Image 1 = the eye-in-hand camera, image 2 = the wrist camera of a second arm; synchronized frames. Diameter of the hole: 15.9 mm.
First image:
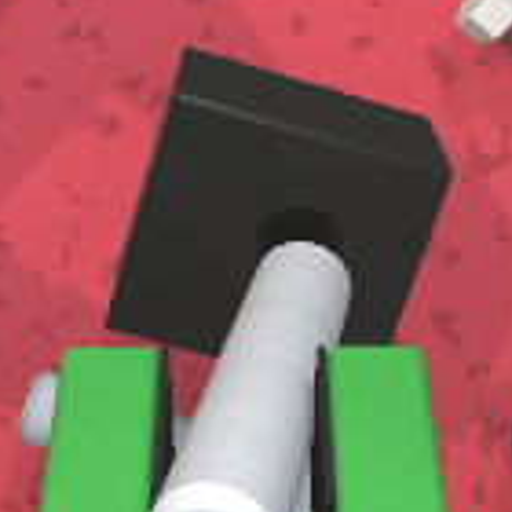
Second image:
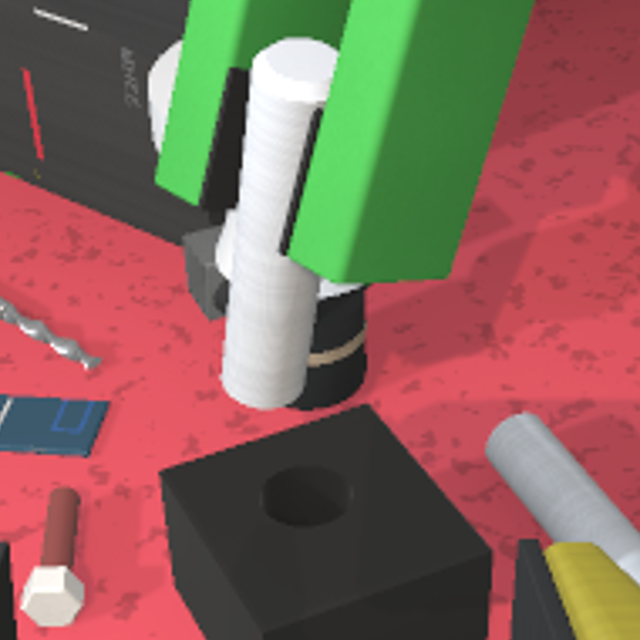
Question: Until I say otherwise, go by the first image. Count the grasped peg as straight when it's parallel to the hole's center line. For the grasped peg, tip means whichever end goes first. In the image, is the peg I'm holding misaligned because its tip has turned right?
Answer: Yes

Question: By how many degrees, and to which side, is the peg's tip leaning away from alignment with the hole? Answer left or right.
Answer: 12 degrees, right

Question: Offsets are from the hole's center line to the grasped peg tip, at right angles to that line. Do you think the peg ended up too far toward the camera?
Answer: Yes

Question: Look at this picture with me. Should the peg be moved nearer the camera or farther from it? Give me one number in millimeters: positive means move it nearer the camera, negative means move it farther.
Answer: -8.3 mm

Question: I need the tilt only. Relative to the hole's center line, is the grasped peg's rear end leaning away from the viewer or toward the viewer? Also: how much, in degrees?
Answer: 0 deg
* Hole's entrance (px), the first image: (299, 254)
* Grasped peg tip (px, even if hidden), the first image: (304, 281)
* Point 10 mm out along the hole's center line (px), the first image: (302, 282)
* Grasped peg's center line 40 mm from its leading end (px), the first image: (244, 454)
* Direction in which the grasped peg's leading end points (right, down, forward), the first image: [0.19, -0.26, 0.95]
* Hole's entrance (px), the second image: (306, 495)
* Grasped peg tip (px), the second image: (261, 386)
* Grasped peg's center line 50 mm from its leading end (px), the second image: (298, 101)
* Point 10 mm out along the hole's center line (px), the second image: (303, 449)
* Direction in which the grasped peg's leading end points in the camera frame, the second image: [-0.08, 0.60, 0.80]
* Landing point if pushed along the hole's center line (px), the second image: (271, 520)
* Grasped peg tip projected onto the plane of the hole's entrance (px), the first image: (296, 204)
